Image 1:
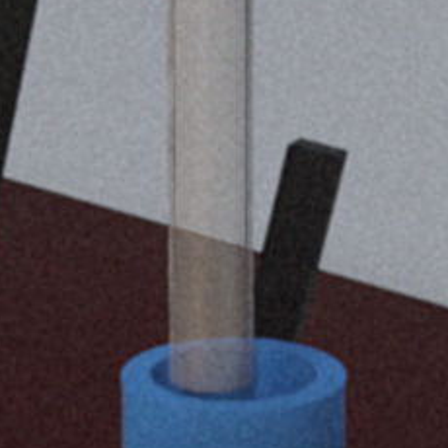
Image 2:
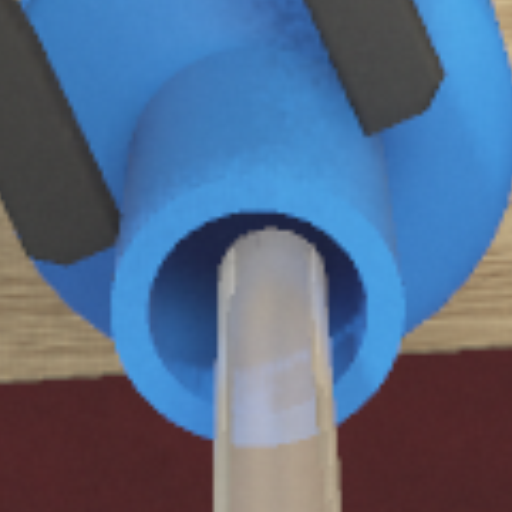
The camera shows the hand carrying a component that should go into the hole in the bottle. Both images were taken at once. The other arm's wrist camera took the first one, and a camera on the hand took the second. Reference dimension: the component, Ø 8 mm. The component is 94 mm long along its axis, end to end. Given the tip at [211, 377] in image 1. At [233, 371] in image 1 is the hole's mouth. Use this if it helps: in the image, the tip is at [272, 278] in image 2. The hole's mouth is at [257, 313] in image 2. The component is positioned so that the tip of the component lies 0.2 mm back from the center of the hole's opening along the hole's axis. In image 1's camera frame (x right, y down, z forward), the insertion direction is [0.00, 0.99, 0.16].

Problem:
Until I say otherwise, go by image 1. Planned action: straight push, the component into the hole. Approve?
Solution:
Yes. It's lined up and straight, so push it straight in.
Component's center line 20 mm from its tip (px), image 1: [210, 175]
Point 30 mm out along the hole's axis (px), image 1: [233, 69]
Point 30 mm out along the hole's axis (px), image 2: [258, 500]
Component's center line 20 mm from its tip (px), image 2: [274, 394]
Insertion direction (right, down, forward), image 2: [-0.02, -0.32, 0.95]
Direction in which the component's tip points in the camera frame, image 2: [-0.02, -0.32, 0.95]
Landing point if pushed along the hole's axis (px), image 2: [271, 277]
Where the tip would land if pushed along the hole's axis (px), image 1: [211, 379]

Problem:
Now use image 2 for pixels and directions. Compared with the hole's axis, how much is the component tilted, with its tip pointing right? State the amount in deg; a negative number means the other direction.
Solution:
0
